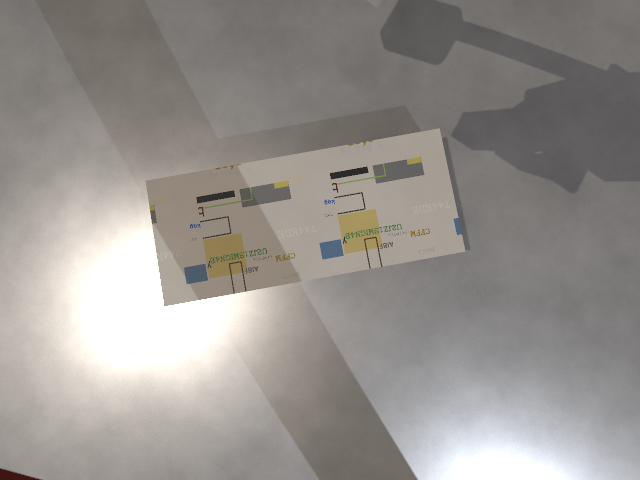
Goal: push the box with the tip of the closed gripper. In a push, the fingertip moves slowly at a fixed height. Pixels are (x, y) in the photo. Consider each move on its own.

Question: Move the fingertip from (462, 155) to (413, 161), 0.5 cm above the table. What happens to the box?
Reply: It slides along with almost no turn.

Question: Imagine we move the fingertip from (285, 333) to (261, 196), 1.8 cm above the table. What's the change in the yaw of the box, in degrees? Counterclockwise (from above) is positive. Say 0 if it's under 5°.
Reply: -35

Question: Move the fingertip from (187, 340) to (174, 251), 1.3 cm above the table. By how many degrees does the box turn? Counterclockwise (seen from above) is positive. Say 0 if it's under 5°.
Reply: -19

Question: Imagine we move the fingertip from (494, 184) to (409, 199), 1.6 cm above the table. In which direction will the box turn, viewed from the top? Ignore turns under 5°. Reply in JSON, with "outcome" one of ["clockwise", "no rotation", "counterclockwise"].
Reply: {"outcome": "no rotation"}

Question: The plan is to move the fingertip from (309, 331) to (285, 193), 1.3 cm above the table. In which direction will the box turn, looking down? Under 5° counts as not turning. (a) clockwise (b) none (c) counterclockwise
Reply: a

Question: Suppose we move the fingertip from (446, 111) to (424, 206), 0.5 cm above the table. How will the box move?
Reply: It slides, and turns clockwise by about 20° (seen from above).

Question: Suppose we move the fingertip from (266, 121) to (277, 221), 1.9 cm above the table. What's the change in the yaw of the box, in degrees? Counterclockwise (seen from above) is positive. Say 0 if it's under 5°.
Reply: 23

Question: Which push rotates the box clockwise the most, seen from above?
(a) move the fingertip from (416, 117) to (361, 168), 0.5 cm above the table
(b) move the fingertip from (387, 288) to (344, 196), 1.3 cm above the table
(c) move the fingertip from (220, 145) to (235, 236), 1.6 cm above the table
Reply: (a)

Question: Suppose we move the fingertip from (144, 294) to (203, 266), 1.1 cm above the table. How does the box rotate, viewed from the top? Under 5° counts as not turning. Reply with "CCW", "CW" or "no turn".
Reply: no turn

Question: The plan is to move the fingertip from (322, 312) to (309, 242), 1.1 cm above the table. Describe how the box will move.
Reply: It slides along with almost no turn.

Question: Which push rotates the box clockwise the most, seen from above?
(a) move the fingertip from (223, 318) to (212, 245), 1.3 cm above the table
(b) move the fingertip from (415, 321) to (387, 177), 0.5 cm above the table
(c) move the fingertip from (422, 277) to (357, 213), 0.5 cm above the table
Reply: (a)
